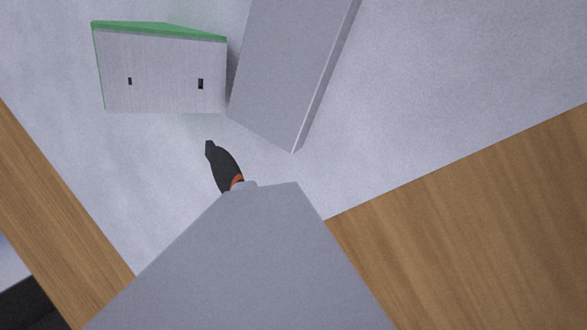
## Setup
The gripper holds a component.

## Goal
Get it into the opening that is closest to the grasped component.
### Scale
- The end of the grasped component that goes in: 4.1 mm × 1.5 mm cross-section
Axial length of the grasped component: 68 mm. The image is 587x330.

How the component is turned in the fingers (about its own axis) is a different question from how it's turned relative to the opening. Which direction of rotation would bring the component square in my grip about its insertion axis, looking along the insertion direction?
Counterclockwise
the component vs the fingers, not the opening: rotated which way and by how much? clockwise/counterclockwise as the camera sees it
clockwise, 19°
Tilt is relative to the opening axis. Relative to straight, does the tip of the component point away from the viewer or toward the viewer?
toward
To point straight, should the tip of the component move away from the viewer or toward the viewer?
away
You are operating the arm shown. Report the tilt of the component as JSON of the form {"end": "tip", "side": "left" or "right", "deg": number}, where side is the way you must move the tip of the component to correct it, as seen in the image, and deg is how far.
{"end": "tip", "side": "right", "deg": 7}
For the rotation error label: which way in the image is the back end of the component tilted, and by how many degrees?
Right, 7°
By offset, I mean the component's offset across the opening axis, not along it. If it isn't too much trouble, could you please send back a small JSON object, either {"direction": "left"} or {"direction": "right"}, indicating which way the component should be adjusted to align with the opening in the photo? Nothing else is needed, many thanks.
{"direction": "right"}
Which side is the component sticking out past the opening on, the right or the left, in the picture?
left
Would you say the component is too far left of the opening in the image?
Yes
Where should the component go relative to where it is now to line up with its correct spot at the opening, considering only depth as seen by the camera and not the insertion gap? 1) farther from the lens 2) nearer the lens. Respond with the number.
1
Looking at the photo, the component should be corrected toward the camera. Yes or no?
No
